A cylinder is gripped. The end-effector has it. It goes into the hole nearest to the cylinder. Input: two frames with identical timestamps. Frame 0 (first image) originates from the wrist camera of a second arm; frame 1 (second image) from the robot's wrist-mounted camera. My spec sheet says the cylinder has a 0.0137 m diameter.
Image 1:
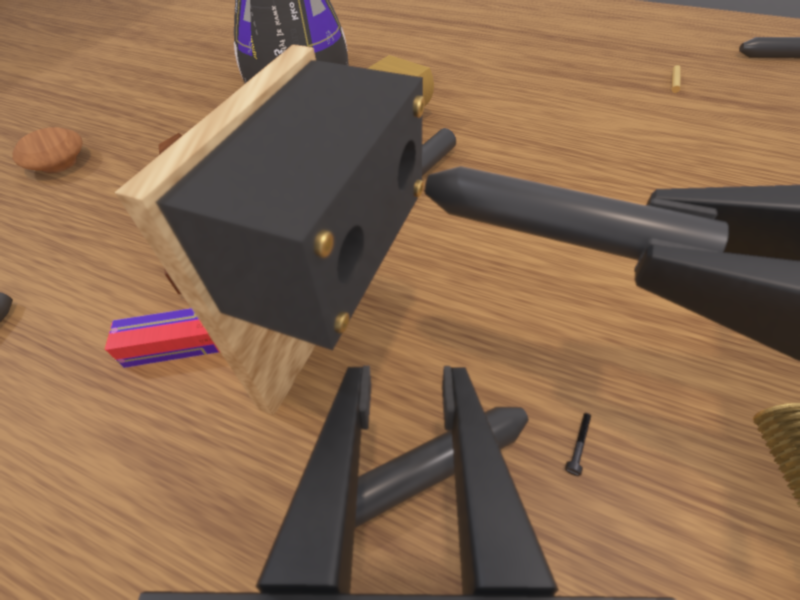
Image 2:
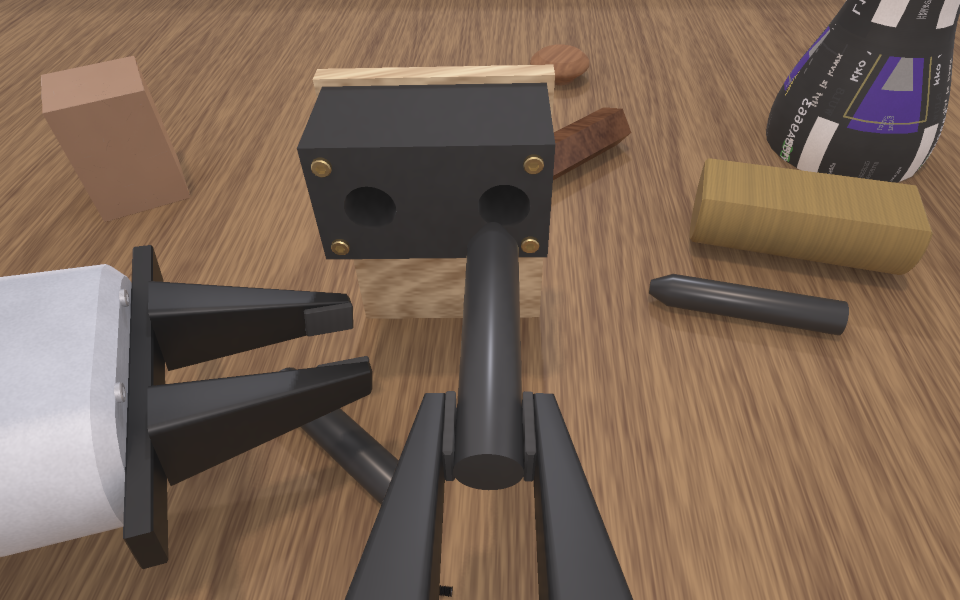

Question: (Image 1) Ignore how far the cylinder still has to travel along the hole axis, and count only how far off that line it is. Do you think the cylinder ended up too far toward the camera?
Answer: Yes
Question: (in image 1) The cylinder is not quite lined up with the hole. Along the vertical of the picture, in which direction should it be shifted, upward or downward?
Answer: Upward
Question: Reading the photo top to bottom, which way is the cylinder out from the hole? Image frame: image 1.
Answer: Toward the bottom
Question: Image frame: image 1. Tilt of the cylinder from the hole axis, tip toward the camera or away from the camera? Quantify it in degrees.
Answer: Away, 1°
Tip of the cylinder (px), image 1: (427, 184)
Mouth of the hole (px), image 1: (407, 166)
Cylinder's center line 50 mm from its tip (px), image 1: (609, 226)
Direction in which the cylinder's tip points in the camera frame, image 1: [-0.92, -0.28, 0.26]
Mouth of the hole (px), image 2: (504, 206)
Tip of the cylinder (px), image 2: (493, 230)
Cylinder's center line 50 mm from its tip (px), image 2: (490, 373)
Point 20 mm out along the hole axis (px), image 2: (505, 253)
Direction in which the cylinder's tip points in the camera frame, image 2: [0.03, -0.71, 0.70]
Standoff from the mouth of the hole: 8 mm
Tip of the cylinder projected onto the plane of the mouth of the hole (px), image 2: (493, 213)
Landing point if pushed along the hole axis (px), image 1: (403, 179)
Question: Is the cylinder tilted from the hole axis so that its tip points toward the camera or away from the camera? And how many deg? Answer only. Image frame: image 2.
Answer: 0°
